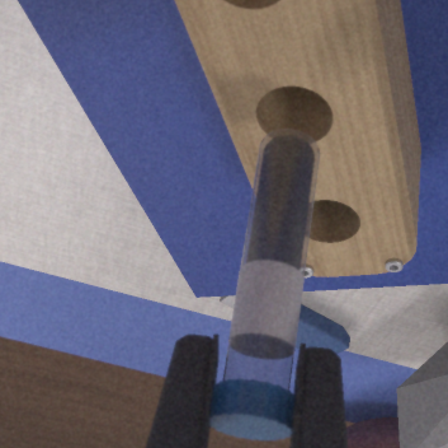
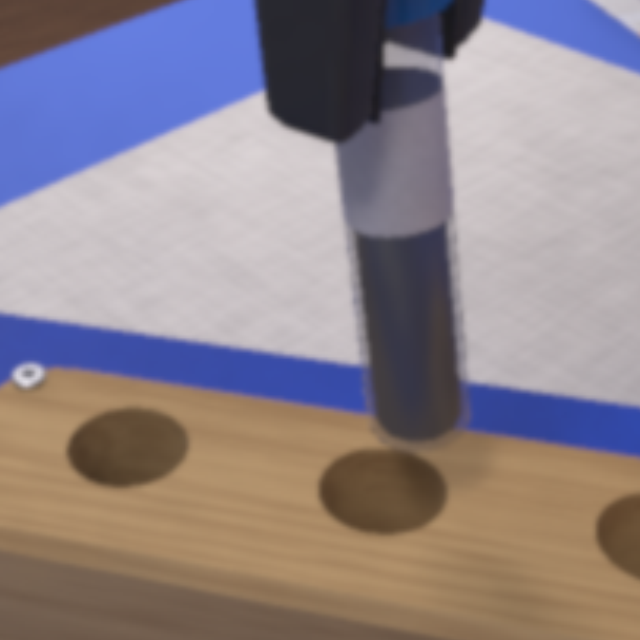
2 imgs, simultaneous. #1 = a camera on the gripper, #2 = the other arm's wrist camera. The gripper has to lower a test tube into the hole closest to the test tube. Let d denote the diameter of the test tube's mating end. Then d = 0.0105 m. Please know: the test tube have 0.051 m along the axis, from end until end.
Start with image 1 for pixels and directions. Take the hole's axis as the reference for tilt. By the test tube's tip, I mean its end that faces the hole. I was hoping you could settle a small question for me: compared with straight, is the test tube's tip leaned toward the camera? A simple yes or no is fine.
Yes

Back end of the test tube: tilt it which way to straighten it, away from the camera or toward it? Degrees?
Toward the camera, 8°

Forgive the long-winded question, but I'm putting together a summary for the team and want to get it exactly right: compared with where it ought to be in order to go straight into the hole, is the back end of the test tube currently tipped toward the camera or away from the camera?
Away

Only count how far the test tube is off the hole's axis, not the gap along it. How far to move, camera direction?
4 mm away from the camera.
